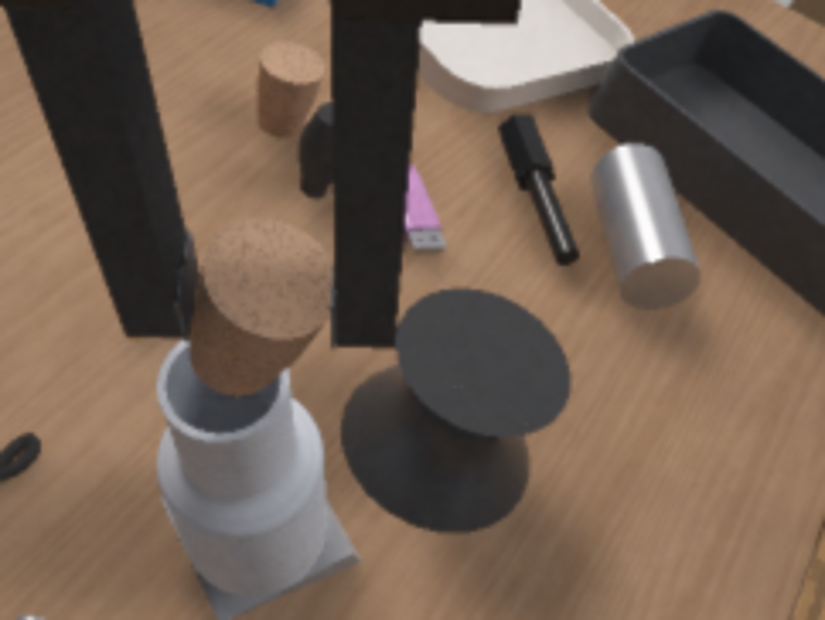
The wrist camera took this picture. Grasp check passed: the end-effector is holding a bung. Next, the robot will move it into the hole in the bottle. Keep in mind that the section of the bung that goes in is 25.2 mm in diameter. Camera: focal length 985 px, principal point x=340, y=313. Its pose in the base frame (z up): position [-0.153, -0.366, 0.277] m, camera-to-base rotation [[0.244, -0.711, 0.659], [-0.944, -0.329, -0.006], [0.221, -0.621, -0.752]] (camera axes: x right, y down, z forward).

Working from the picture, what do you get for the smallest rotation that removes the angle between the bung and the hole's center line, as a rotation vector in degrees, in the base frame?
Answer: [-18, -4, -3]

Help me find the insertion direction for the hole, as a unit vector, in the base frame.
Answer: [0.18, -0.19, -0.97]

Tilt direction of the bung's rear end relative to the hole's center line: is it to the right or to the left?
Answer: Right

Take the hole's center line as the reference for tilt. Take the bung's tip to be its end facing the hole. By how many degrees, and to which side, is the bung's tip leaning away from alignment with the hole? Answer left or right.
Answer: 18 degrees, left

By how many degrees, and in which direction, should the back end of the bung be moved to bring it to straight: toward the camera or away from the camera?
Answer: 6°, away from the camera

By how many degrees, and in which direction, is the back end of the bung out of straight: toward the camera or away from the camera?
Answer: 6°, toward the camera

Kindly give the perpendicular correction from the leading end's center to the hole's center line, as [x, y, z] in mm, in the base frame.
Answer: [-1.6, 3.0, -0.9]

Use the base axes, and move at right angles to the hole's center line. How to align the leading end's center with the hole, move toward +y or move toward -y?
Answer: +y

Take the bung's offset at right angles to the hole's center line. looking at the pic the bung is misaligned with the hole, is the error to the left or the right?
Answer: to the right

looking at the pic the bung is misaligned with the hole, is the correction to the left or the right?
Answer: to the left

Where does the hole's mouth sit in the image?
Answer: x=223, y=381

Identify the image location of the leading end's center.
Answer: x=234, y=354

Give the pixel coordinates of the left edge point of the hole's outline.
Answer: x=166, y=393

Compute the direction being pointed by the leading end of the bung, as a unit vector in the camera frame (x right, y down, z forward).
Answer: [-0.31, 0.49, 0.81]

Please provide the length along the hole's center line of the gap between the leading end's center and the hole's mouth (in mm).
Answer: 10.8

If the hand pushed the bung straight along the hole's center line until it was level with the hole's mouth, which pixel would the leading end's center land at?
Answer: x=238, y=378

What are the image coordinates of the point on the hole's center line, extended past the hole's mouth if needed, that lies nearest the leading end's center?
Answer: x=218, y=357

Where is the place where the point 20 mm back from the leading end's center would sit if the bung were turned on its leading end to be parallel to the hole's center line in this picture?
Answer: x=224, y=304
